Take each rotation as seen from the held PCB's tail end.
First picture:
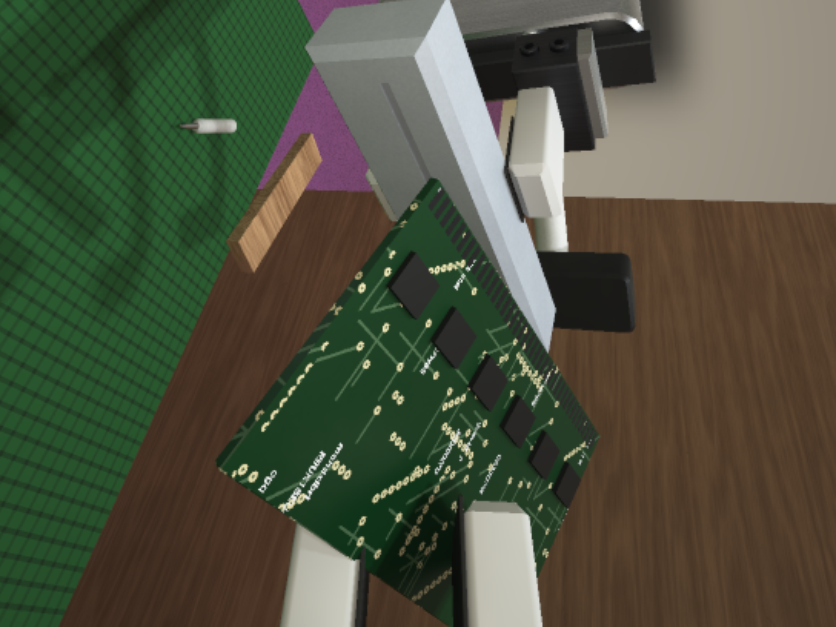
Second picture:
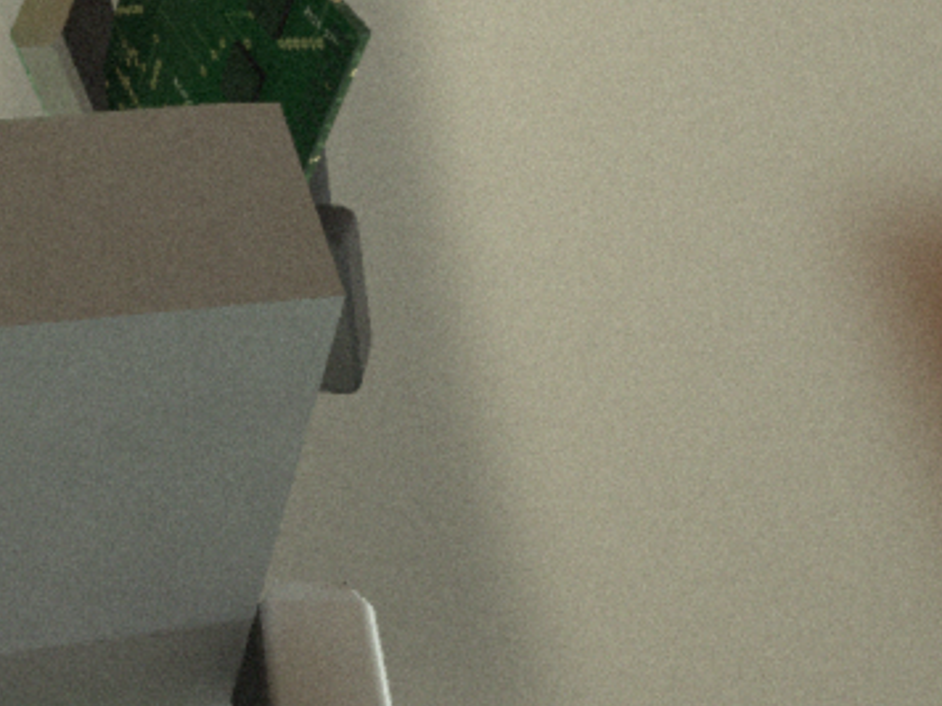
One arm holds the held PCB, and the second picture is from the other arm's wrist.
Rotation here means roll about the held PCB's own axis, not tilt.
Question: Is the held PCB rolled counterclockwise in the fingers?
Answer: Yes
